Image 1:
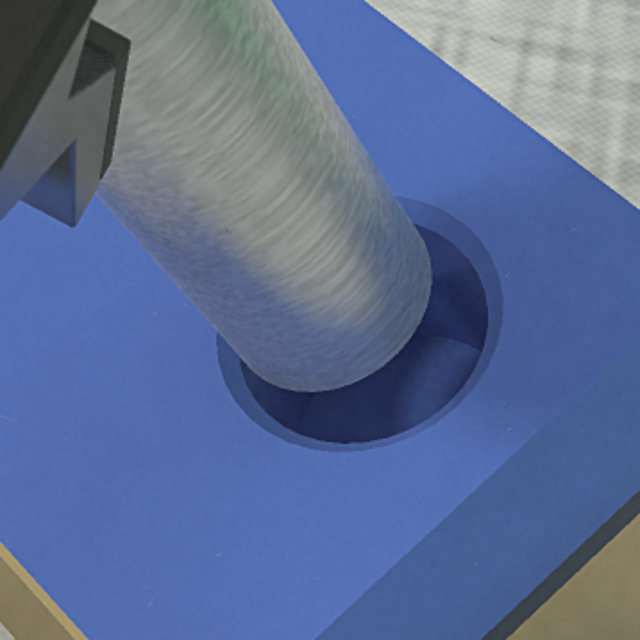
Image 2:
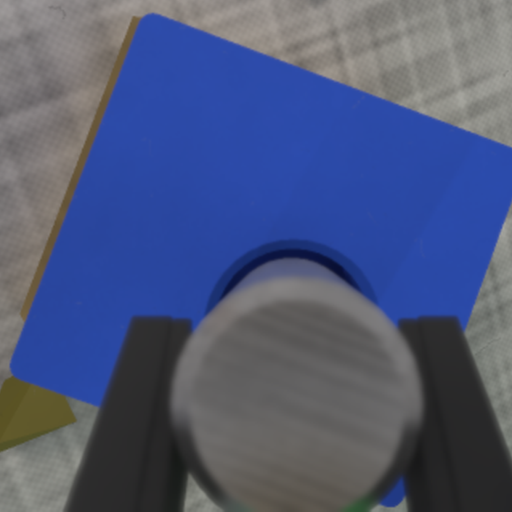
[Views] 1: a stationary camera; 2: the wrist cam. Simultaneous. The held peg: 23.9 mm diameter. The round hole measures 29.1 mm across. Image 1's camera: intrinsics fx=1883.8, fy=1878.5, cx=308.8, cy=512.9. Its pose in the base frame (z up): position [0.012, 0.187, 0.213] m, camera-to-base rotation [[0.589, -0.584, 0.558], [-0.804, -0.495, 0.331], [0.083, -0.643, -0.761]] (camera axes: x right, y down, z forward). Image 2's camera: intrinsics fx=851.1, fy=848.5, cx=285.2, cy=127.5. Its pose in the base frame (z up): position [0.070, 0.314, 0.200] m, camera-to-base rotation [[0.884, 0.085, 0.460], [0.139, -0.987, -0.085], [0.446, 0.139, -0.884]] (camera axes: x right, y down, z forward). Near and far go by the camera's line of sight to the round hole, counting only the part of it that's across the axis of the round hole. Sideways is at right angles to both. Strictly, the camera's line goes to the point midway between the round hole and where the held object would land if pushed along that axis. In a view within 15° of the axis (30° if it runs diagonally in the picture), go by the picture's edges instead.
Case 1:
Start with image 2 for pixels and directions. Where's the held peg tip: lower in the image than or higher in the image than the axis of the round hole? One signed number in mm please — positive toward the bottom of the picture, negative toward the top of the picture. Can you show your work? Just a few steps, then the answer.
Tip at (291, 324), round hole at (293, 328)
Gap along the axis ≈ 3.7 mm
Pushed straight in, it lands at (290, 320)
Its miss has a component of 8.6 px toward the top of the picture
Scale that way ≈ 5.4 px/mm
Offset = 8.6 / 5.4 = 1.6 mm
Answer: -1.6
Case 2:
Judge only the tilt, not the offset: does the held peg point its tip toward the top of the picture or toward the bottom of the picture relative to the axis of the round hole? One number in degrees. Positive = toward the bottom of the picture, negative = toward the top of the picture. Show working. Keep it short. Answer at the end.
Tip at (291, 324)
50 mm back along its center line: (294, 366)
If it were straight, that would be at (320, 416)
The difference has a component of 49.0 px toward the top of the picture
At about 8.18 px/mm, that's 49.0 / 8.18 = 6.0 mm
Its rear end leans asin(6.0 / 50) = 7° that way, so its tip points toward the bottom of the picture
Answer: 7
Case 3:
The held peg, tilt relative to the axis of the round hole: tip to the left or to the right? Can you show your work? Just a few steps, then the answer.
Tip at (291, 324)
50 mm back along its center line: (294, 366)
If it were straight, that would be at (320, 416)
The difference has a component of 26.1 px to the left
At about 8.16 px/mm, that's 26.1 / 8.16 = 3.2 mm
Its rear end leans asin(3.2 / 50) = 4° that way, so its tip points to the right
Answer: Right
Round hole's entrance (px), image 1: (357, 319)
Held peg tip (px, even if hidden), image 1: (335, 303)
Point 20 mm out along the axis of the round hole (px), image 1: (314, 224)
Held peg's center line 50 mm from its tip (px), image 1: (132, 34)
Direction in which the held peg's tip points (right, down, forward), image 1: [0.37, 0.38, 0.85]
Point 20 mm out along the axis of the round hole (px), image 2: (302, 356)
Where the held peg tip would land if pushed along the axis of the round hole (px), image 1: (343, 319)
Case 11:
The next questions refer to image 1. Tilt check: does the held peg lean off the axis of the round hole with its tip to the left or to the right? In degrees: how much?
Right, 7 deg
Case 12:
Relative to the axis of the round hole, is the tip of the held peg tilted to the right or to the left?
Right
